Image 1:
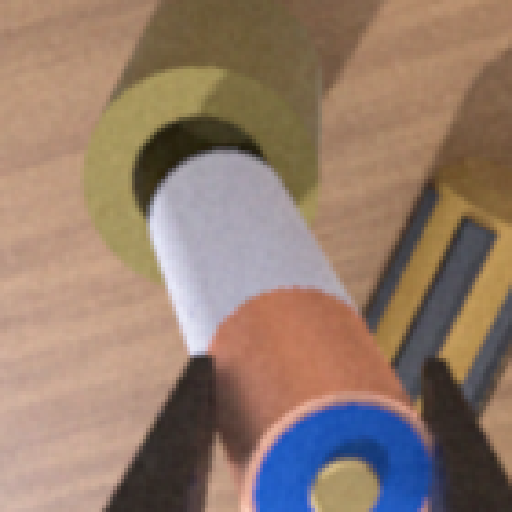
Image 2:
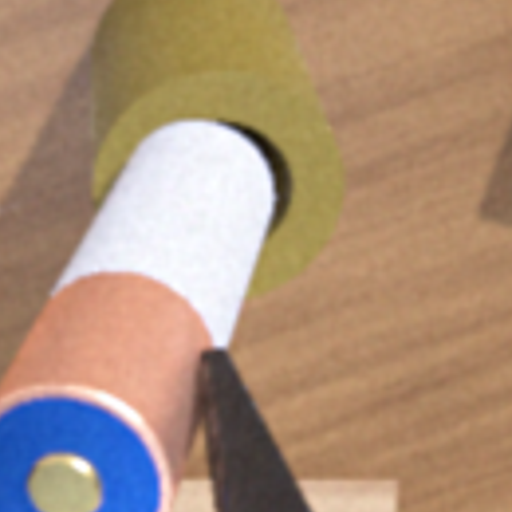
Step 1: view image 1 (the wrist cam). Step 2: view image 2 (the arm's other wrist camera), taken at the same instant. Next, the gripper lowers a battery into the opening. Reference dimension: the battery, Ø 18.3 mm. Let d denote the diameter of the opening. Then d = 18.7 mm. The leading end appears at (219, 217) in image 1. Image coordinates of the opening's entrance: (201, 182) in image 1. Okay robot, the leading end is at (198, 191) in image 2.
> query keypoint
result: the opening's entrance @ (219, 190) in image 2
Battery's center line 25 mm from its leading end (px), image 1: (257, 298)
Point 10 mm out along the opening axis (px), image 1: (194, 208)
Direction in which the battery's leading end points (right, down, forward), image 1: [-0.22, -0.26, 0.94]
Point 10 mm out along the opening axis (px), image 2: (225, 223)
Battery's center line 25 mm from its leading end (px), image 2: (158, 279)
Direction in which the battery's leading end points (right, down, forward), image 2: [0.20, -0.32, 0.93]
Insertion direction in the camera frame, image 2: [-0.04, -0.34, 0.94]
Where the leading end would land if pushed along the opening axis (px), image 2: (195, 171)
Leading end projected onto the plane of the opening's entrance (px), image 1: (222, 201)
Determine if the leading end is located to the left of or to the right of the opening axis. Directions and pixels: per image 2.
Left
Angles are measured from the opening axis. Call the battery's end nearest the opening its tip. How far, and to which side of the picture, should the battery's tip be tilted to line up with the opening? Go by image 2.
13° to the left
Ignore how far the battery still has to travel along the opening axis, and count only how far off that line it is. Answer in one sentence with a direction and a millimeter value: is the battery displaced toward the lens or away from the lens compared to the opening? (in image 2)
It is displaced 3 mm toward the lens.
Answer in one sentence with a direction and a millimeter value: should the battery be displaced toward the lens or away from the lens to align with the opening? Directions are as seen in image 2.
It should be displaced 3 mm away from the lens.
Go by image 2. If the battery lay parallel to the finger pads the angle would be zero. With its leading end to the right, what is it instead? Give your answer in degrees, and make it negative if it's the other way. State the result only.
14
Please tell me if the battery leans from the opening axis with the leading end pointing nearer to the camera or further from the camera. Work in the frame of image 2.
Further
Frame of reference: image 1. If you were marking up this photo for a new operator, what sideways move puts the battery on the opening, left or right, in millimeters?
Left, 3 mm
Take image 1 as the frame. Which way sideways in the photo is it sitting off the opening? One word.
right
